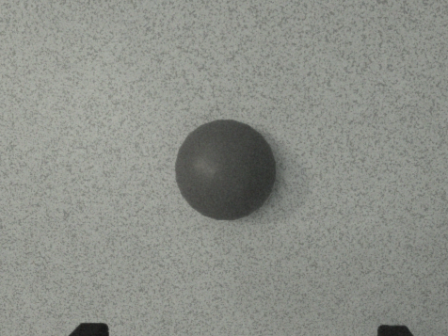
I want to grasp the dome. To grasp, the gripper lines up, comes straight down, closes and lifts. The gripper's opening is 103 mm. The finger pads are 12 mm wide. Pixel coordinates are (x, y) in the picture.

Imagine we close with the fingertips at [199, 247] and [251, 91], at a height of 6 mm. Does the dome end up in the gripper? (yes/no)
yes
